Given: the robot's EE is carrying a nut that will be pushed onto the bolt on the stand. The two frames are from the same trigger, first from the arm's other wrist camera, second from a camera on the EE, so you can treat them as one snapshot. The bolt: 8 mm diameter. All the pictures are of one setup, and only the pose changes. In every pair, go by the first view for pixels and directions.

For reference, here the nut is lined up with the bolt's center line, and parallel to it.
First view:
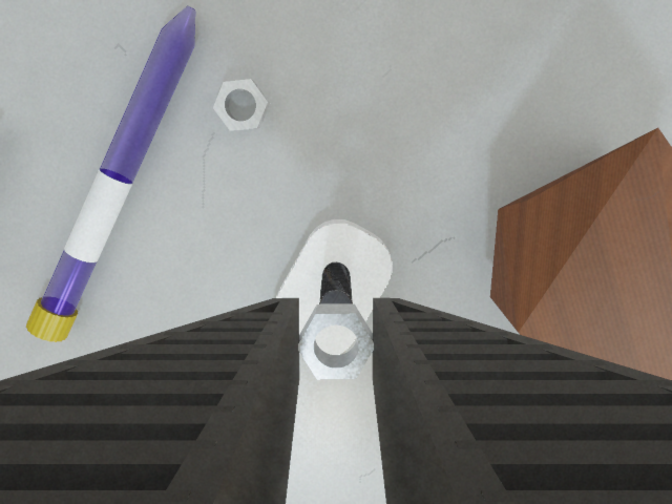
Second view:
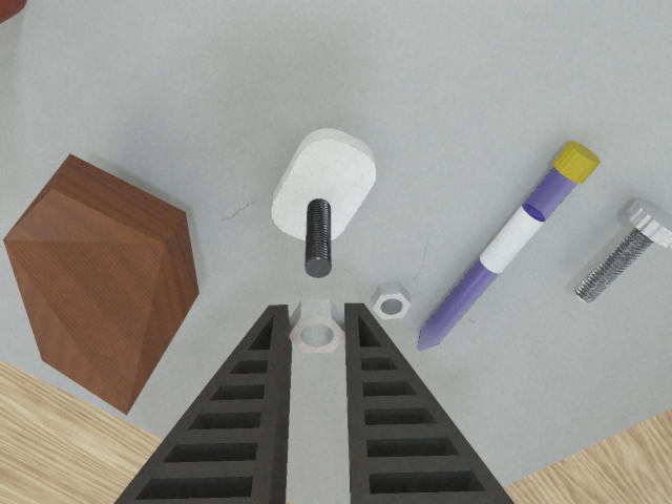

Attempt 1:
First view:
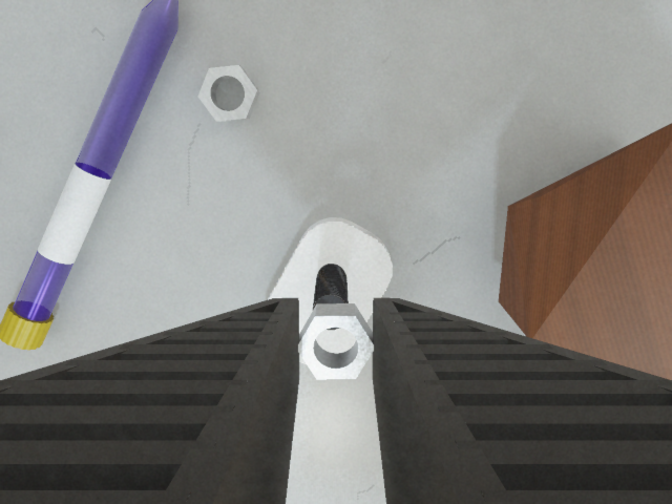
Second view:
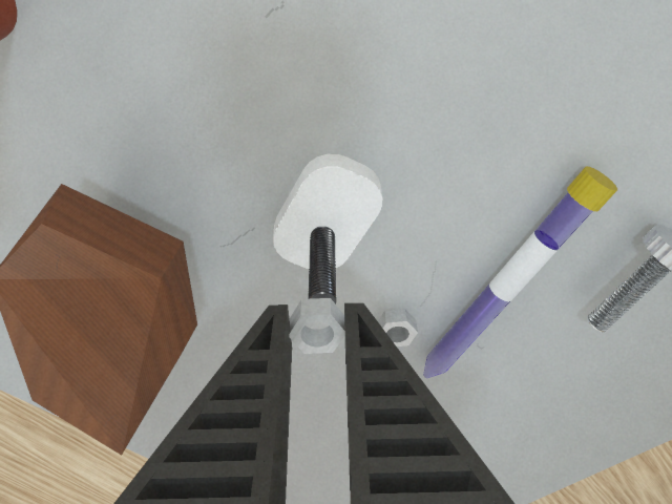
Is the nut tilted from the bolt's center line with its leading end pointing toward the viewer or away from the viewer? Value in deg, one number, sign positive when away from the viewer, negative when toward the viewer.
-4

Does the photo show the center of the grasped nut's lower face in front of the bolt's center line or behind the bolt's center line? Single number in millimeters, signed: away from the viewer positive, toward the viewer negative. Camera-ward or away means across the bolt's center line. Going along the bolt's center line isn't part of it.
2.0
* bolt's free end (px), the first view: (330,313)
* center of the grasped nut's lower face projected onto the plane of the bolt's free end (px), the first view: (336,322)

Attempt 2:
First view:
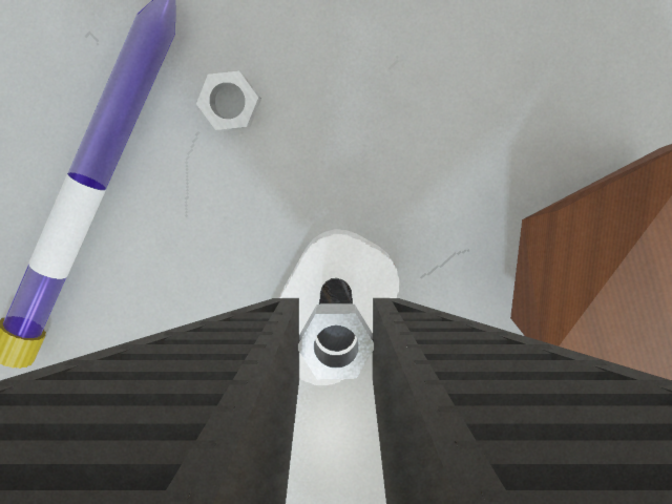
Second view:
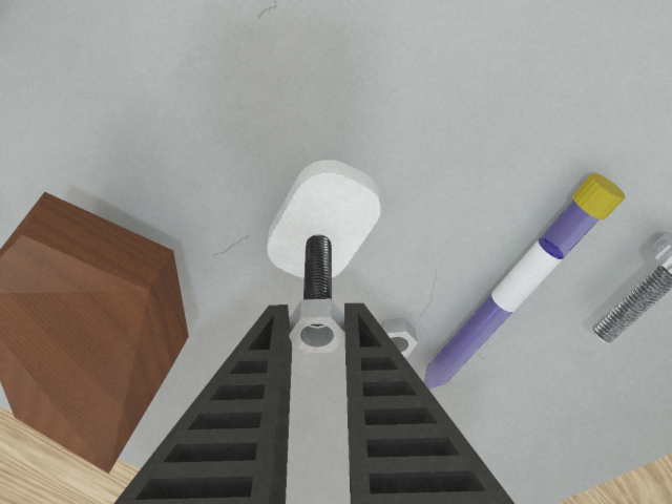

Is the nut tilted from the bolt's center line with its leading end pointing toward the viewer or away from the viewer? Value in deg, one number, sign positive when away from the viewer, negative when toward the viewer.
0

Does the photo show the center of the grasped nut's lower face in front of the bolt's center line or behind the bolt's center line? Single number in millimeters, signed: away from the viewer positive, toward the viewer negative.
0.2
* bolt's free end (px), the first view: (336,333)
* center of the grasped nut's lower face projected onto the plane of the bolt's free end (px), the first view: (336,334)
